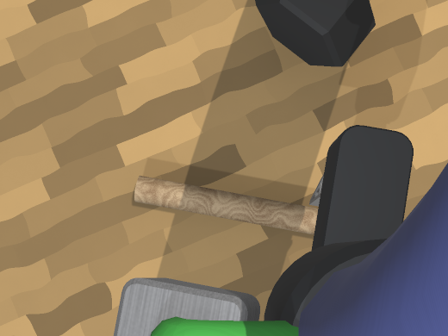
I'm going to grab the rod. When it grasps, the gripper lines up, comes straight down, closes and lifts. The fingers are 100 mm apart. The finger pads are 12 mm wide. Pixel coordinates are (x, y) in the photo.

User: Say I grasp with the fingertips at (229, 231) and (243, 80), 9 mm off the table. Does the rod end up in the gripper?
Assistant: Yes
